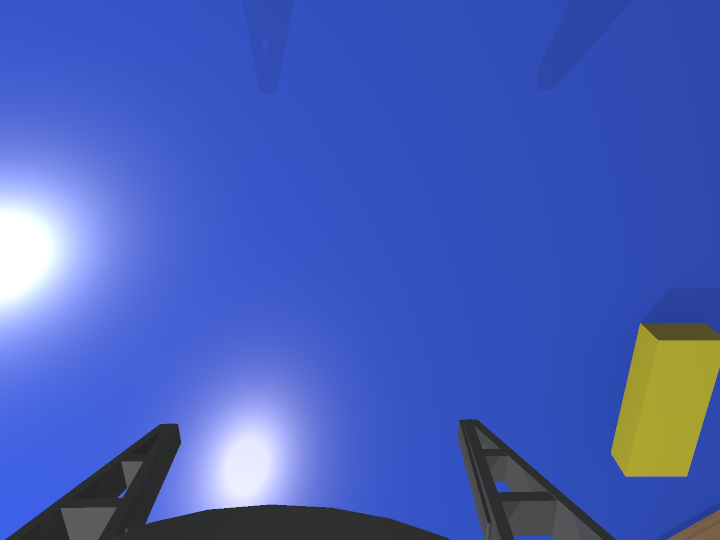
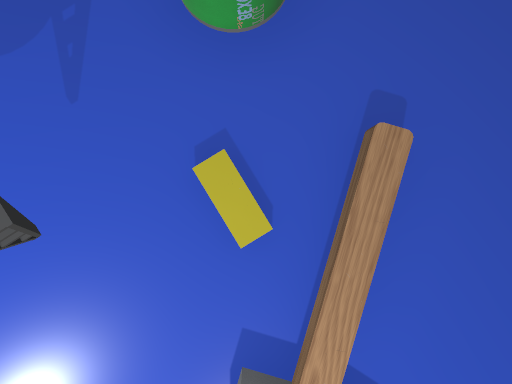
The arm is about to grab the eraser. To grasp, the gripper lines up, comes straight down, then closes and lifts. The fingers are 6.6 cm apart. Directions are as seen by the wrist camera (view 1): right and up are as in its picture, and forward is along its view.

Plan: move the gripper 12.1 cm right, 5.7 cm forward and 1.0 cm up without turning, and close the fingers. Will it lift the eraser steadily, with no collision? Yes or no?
Yes
